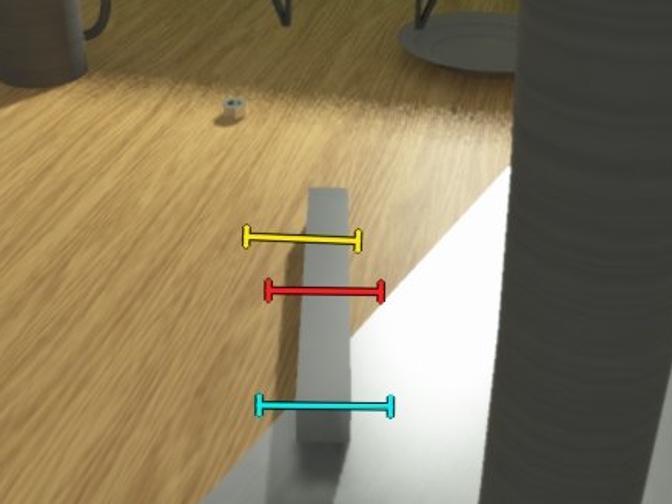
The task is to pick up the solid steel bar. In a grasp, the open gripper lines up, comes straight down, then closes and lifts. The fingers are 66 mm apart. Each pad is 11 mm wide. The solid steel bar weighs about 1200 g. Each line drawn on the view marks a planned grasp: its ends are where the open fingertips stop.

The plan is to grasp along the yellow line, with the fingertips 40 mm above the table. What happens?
The fingers miss it, and close on air.
